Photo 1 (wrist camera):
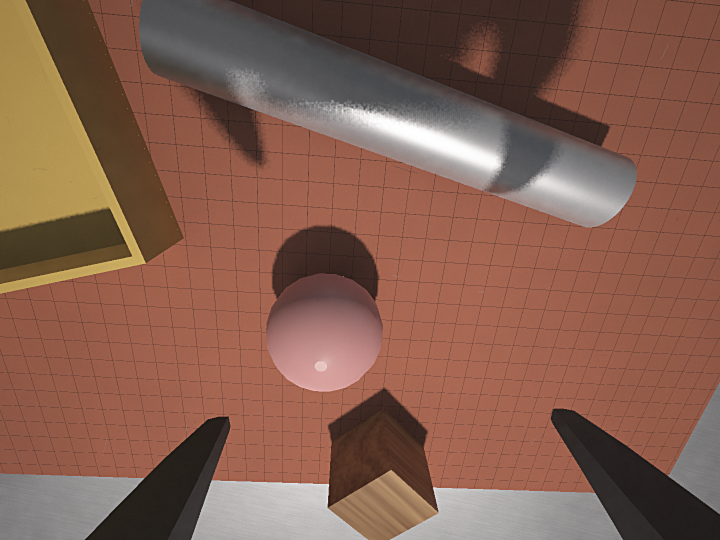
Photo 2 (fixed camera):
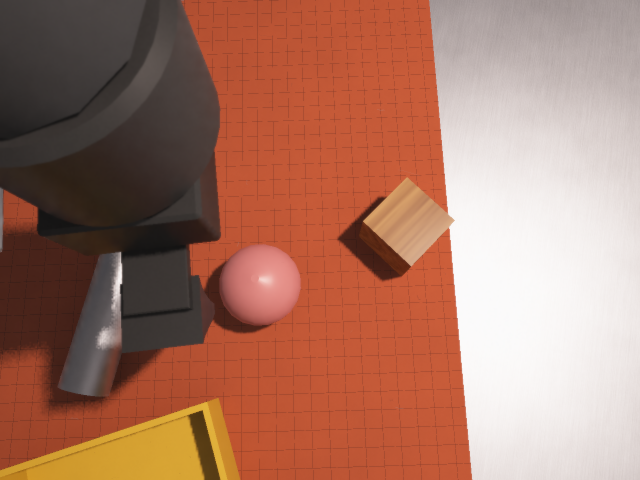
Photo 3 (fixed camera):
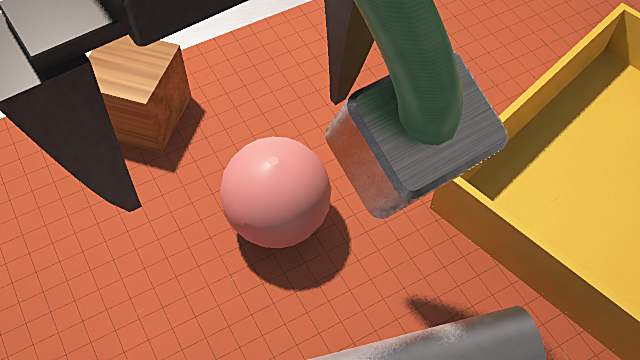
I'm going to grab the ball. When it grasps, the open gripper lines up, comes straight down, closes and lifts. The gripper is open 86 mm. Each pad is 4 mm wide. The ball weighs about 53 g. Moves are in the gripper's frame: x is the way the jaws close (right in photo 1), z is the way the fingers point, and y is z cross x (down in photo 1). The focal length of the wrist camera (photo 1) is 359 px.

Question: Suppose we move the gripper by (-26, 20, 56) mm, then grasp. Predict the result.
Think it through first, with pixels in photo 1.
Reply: Open fingertips: (215, 360) and (415, 356)
Their height above the table: 48 mm
Way in: clear.
The fingers overlap it by 7 mm from their tips.
They meet a corner or a slope.
That's too steep for friction to hold.
Answer: It slips out of the fingers as they lift.
